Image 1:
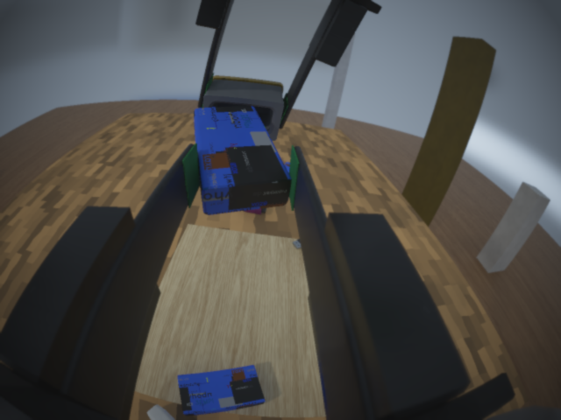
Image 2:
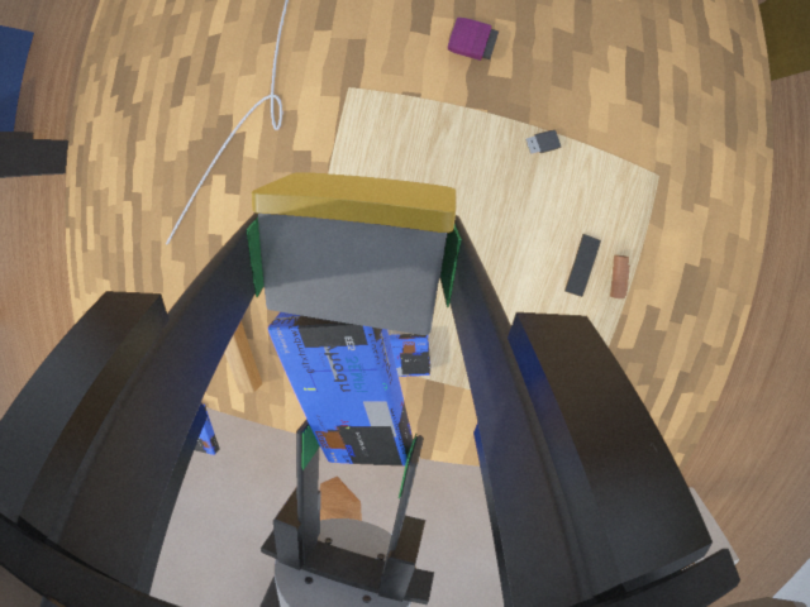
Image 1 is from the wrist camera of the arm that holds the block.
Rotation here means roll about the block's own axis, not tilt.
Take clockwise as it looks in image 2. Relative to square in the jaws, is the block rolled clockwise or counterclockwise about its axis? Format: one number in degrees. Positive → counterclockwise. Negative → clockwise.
5

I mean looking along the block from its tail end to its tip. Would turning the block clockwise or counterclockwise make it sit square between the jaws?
counterclockwise
